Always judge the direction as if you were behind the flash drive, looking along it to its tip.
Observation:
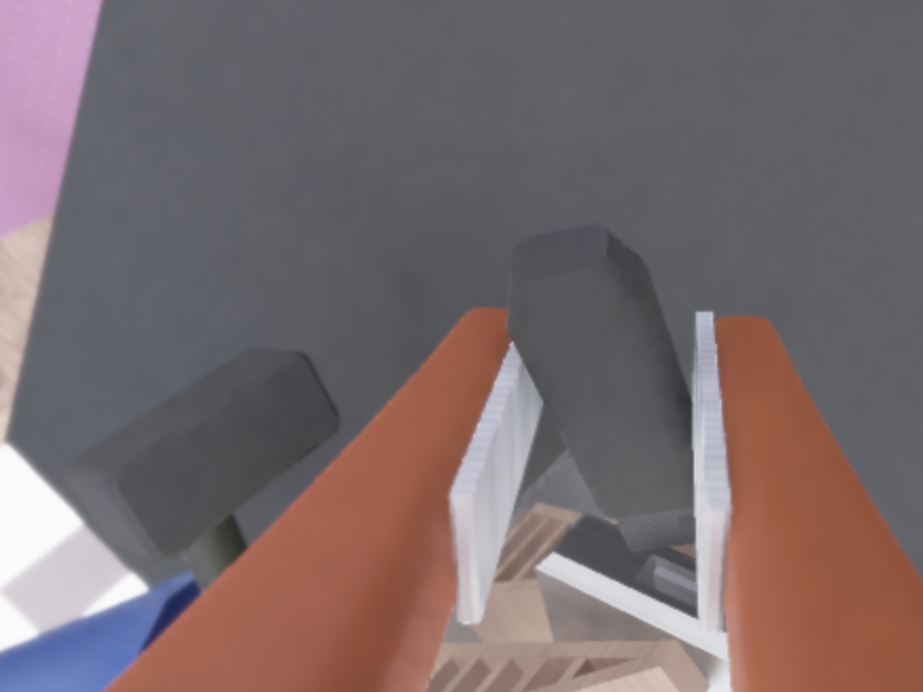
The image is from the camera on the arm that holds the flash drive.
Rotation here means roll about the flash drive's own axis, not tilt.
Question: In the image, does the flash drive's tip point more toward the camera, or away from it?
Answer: Away
